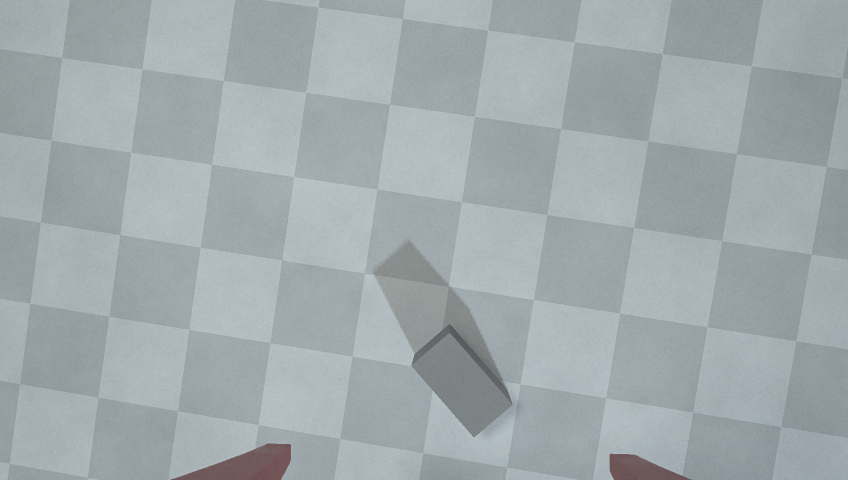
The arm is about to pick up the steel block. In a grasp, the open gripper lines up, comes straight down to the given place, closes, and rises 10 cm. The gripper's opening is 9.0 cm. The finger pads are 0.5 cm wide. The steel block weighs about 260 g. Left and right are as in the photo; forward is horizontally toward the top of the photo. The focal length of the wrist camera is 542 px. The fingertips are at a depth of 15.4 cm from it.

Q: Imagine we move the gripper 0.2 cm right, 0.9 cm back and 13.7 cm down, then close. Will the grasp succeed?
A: Yes.

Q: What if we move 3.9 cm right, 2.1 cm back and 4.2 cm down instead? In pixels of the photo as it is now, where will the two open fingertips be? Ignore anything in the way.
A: (431, 461) and (685, 469)

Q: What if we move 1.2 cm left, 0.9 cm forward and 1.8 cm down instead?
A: (271, 399) and (554, 406)

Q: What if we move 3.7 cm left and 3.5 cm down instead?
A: (217, 409) and (472, 415)

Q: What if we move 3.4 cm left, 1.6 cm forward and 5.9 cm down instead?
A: (249, 347) and (476, 352)

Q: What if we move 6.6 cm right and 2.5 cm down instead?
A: (514, 424) and (798, 432)

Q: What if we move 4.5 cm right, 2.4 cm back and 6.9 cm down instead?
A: (448, 443) and (672, 449)
